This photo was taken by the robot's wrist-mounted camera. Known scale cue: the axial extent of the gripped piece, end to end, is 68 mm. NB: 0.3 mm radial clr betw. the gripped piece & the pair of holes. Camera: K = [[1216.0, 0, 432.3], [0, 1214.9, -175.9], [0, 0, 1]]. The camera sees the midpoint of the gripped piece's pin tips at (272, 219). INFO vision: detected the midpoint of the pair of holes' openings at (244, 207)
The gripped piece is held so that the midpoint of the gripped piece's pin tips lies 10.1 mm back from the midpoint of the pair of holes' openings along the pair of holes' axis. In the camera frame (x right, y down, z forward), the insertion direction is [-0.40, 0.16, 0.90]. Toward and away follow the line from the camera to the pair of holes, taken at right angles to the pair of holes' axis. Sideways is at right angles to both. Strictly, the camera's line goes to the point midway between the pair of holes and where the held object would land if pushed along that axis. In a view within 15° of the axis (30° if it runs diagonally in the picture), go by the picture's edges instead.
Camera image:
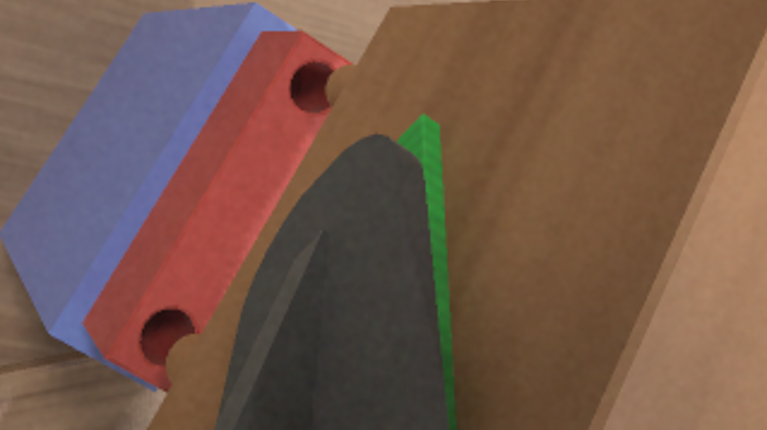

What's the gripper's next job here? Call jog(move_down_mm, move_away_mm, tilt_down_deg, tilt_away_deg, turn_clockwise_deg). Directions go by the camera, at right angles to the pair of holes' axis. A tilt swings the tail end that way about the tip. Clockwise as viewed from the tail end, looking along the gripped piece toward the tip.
jog(0.2, 0.0, 0, 0, 0)

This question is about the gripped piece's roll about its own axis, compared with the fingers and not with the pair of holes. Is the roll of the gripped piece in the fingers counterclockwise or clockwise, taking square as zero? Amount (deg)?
1.5 degrees counterclockwise

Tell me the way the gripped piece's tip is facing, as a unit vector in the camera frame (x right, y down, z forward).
[-0.40, 0.16, 0.90]

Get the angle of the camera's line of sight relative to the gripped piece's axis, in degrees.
18.0

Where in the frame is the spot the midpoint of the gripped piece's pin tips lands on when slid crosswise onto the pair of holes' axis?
(272, 221)

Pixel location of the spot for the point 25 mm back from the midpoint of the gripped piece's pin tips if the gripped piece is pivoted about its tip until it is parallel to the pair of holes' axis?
(363, 263)

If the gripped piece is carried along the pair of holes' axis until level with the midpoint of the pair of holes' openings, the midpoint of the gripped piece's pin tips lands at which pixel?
(245, 206)

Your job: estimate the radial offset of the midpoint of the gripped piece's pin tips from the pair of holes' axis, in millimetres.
0.2
